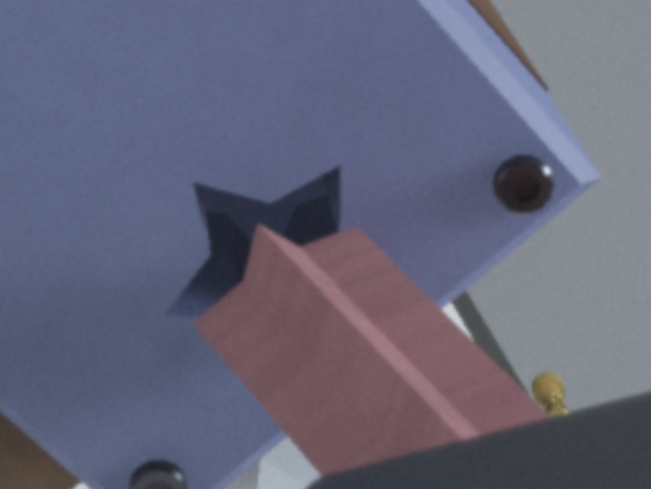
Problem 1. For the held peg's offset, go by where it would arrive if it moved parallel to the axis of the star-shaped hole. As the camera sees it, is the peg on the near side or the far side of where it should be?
the far side
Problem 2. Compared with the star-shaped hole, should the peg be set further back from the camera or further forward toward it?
Further forward
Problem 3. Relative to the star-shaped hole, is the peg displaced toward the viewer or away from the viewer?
Away from the viewer
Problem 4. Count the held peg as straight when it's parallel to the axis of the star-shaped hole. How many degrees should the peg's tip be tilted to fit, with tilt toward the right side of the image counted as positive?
22°
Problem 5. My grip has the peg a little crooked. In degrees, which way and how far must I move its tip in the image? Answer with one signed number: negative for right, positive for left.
-22°
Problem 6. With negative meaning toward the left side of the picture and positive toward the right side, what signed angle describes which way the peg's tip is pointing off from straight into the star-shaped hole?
-22°
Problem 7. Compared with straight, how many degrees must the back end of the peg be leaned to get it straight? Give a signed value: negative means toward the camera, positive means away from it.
-16°
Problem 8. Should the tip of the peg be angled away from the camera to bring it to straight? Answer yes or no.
yes
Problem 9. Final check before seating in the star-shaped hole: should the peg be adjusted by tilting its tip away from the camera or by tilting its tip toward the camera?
It should be adjusted by tilting its tip 16° away from the camera.
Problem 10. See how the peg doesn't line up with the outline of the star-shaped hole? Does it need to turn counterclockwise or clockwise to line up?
counterclockwise
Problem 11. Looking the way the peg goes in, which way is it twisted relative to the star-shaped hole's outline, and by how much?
Clockwise, 22°
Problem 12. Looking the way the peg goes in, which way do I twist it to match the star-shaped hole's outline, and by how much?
Counterclockwise, 22°
